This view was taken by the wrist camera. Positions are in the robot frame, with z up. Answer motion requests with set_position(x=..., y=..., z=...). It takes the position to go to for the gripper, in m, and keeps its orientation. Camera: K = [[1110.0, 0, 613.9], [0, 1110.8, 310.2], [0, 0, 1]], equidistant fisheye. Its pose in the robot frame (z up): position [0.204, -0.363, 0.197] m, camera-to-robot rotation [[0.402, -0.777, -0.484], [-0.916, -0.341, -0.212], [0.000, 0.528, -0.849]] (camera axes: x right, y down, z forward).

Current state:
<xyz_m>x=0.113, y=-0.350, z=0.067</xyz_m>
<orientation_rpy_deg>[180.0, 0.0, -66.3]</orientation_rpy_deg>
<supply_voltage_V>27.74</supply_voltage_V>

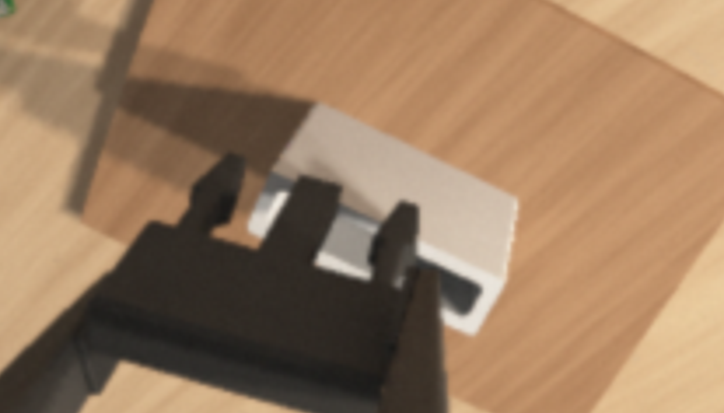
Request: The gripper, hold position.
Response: set_position(x=0.113, y=-0.350, z=0.067)

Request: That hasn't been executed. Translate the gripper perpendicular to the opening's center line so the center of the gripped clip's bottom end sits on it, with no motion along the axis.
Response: set_position(x=0.105, y=-0.362, z=0.067)
